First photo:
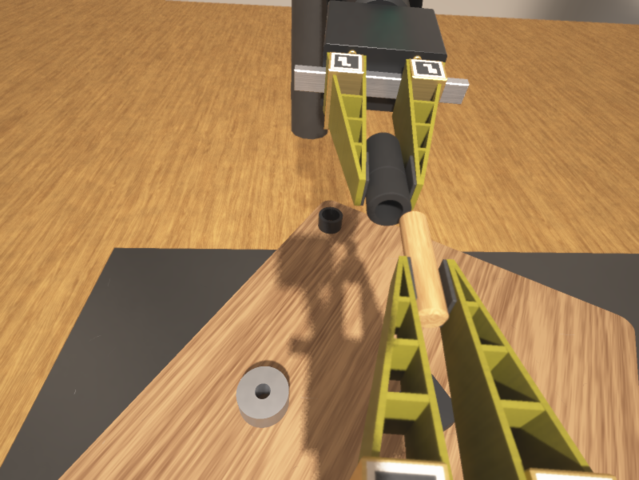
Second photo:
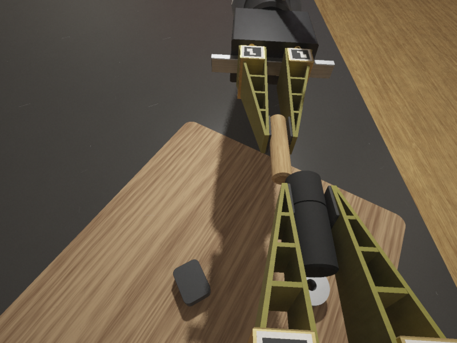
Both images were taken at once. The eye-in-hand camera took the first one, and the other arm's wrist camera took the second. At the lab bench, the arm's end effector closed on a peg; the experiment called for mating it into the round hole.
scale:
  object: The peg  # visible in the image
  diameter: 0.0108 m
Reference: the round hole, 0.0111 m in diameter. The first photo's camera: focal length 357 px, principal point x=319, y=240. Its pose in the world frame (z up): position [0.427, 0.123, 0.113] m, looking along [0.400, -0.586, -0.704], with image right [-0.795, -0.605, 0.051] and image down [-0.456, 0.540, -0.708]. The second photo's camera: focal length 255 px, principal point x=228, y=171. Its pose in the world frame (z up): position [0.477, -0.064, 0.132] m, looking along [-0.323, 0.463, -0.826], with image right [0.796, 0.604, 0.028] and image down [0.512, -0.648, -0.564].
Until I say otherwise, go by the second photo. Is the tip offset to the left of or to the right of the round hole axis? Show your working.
Tip at x=282, y=180, round hole at x=302, y=180
Gap along the axis ≈ 1.1 mm
Pushed straight in, it lands at x=282, y=182
Its miss has a component of 20.2 px to the left
Scale that way ≈ 1.98 px/mm
Offset = 20.2 / 1.98 = 10.2 mm
Answer: left
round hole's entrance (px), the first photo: x=388, y=210
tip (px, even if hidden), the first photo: x=412, y=219
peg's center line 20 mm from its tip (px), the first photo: x=419, y=256
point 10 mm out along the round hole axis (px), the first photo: x=391, y=228
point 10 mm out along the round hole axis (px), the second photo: x=300, y=164
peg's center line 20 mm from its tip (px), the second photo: x=279, y=151
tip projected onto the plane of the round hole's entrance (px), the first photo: x=412, y=217
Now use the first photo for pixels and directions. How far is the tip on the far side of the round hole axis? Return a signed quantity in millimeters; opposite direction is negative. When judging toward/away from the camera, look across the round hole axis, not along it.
5.7
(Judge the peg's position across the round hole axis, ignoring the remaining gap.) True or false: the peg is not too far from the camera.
False
